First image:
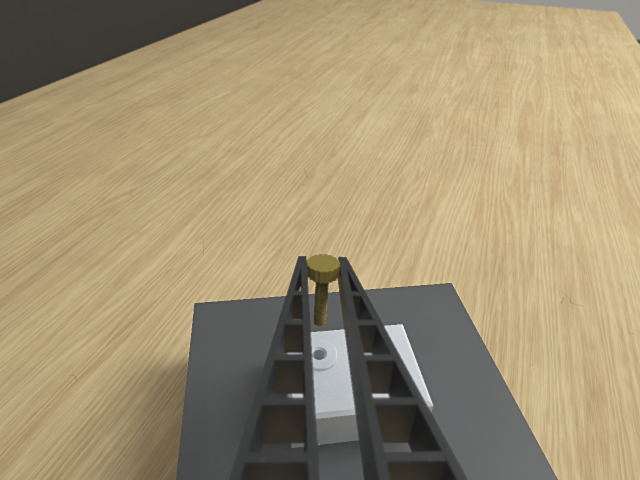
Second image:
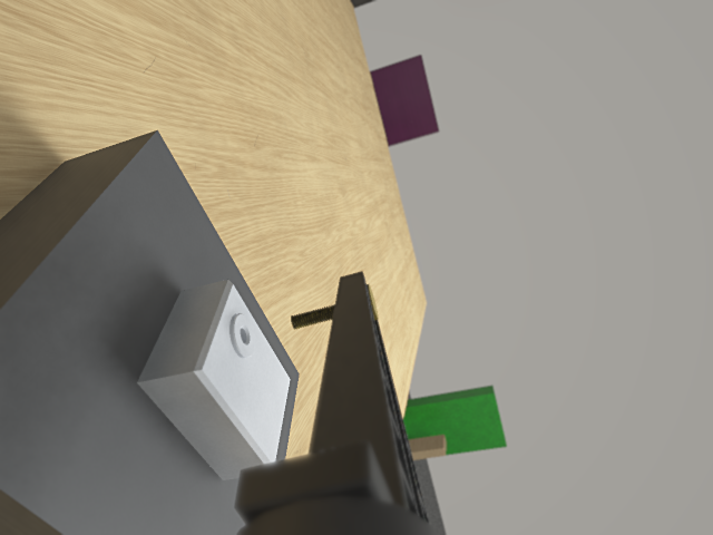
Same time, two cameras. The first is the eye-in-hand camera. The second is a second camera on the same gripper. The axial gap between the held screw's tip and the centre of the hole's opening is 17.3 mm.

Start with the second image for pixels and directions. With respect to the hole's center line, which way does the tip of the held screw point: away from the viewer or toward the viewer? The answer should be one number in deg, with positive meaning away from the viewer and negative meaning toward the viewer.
-7
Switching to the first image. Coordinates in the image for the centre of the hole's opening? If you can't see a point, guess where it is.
[318, 353]
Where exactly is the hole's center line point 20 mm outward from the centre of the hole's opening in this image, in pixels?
[319, 320]
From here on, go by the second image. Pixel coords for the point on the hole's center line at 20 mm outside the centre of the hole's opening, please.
[299, 323]
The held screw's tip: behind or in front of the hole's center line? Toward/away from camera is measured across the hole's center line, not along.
Behind
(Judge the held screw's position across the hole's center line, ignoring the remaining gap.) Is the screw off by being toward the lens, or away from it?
Away from the lens, 0.9 mm.
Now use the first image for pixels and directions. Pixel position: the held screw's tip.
[319, 322]
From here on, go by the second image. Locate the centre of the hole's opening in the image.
[245, 335]
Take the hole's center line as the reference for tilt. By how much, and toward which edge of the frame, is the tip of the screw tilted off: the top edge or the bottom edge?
3° toward the bottom edge
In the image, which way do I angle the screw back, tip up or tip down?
Tip up
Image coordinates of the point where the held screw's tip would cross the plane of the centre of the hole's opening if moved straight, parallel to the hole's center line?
[246, 332]
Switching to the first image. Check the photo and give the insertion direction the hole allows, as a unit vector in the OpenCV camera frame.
[-0.01, 0.78, 0.62]
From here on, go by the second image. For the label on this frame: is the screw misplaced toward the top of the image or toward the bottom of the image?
Top
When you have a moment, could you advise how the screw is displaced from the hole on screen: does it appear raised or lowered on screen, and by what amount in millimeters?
Raised, 0.7 mm
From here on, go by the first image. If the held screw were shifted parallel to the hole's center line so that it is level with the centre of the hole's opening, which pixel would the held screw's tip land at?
[318, 351]
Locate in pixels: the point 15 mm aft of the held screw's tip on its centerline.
[321, 291]
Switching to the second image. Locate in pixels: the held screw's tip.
[292, 322]
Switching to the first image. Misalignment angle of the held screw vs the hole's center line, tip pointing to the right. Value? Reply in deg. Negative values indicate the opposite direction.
-1
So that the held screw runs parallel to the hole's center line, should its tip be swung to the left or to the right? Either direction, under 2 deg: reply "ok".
ok
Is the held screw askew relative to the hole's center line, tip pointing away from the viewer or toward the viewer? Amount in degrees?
7 deg toward
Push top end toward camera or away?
toward
